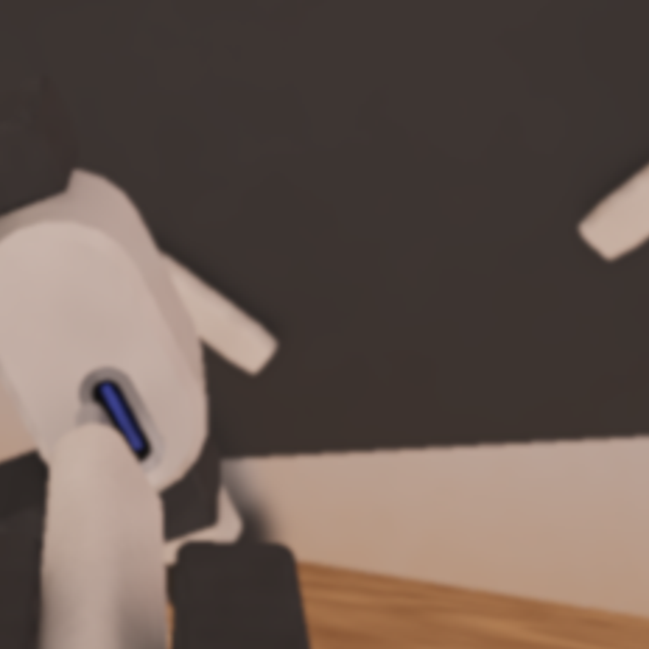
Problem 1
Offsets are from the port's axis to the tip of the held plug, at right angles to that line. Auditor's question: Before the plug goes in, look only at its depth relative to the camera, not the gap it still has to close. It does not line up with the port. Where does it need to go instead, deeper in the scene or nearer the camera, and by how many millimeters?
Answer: Nearer the camera, 0.7 mm

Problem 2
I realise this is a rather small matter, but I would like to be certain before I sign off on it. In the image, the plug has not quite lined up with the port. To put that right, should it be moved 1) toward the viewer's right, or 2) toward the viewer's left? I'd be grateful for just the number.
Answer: 1

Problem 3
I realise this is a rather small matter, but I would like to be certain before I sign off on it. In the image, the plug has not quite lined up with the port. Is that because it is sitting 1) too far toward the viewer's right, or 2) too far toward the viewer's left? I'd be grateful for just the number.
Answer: 2

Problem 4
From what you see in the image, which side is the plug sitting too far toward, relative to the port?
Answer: The left

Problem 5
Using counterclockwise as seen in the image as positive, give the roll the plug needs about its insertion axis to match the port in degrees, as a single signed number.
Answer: -3
